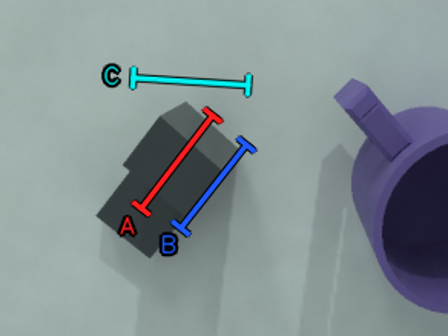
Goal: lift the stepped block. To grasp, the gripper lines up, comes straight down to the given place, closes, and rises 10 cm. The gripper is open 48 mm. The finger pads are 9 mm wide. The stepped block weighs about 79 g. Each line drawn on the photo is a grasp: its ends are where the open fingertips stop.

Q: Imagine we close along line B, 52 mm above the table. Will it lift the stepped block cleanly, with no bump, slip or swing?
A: Yes
